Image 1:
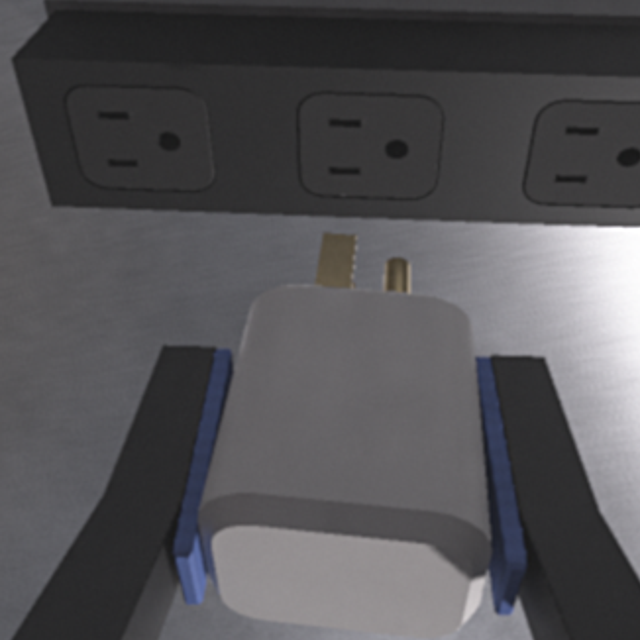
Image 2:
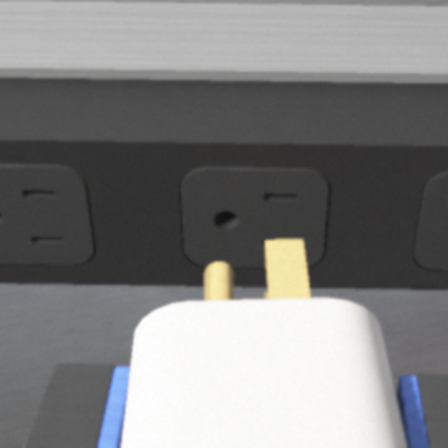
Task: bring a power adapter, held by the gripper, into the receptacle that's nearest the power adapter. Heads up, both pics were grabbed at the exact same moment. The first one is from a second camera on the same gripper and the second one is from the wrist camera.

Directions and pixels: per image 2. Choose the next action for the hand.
Swing the power adapter's tail end 3° left, pivoting on its tip. Move the power adapter 9.7 mm farther from the camera. Then push it straight in.
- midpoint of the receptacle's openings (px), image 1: (368, 148)
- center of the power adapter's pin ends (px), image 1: (366, 261)
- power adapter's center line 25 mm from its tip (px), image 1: (356, 380)
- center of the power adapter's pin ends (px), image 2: (253, 269)
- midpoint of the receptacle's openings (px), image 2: (254, 220)
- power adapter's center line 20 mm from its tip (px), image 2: (257, 370)
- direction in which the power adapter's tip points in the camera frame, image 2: [-0.04, -0.51, 0.86]
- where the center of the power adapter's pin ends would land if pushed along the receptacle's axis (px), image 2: (254, 184)
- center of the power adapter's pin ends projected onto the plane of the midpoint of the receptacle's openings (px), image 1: (368, 184)

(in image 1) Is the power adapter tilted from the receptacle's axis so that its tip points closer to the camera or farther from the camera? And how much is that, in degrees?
0°

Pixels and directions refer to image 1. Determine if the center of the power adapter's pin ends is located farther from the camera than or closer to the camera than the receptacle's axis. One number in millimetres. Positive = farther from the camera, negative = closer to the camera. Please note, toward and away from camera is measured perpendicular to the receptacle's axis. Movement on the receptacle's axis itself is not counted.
9.7

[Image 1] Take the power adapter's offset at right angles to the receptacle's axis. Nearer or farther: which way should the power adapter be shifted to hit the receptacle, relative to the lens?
Nearer
